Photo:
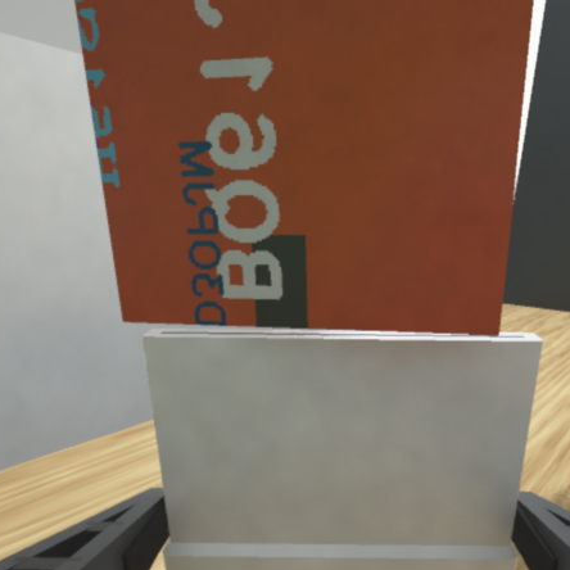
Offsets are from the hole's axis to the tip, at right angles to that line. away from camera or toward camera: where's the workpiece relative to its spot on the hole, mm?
toward camera, 5.3 mm

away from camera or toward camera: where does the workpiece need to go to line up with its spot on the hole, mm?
away from camera, 5.3 mm

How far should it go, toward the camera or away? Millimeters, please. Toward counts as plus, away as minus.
-5.3 mm

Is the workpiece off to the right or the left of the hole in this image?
The left

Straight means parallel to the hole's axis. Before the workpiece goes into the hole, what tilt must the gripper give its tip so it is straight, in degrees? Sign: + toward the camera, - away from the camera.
-2°
